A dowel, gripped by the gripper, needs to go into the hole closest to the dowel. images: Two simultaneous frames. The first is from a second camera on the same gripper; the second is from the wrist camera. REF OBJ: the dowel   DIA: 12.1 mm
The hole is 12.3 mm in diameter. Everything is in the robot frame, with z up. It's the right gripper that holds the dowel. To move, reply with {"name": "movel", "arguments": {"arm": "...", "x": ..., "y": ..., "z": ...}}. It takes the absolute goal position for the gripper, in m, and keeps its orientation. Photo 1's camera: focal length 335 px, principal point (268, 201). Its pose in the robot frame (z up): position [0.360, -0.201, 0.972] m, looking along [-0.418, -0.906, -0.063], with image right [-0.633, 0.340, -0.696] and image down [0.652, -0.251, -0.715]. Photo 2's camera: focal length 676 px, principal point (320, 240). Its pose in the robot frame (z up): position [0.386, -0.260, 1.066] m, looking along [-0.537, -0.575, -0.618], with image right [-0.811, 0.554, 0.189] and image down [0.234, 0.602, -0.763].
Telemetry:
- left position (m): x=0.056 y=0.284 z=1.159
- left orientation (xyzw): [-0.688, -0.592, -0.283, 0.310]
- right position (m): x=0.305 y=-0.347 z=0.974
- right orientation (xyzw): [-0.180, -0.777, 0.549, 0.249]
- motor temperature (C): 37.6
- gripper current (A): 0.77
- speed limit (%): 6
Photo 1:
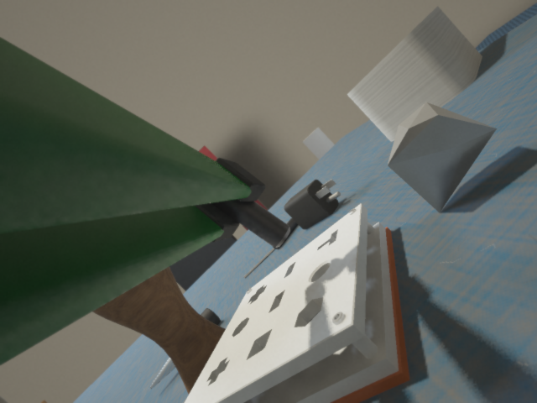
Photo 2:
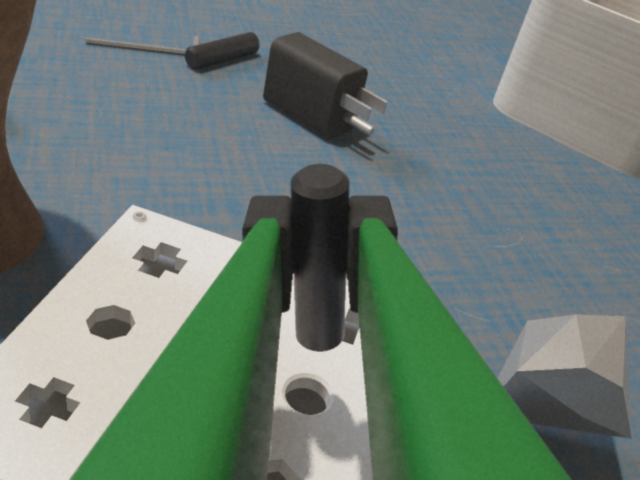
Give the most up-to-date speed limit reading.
6%
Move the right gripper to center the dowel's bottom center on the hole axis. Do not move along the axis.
{"name": "movel", "arguments": {"arm": "right", "x": 0.304, "y": -0.347, "z": 0.974}}
